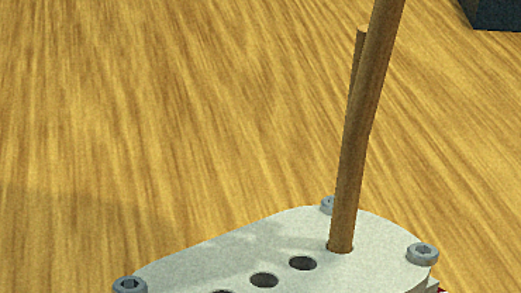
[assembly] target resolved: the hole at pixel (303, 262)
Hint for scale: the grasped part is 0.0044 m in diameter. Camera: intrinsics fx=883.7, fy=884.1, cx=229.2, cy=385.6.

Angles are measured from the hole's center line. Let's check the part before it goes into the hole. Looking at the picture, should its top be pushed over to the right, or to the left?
Left

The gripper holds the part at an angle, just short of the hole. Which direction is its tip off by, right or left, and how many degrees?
Left, 6 degrees

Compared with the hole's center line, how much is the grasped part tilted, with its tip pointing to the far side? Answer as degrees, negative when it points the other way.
-7

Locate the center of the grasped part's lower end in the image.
[356, 130]

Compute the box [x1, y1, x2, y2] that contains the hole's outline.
[289, 254, 316, 269]

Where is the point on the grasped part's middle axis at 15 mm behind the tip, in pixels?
[381, 32]

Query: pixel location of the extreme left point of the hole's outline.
[289, 260]

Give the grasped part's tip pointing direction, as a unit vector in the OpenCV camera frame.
[-0.17, 0.82, 0.55]

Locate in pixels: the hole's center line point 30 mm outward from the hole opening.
[322, 96]

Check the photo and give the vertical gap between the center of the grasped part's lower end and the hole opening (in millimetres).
24.8 mm

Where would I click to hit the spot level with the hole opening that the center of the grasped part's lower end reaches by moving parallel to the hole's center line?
[337, 264]
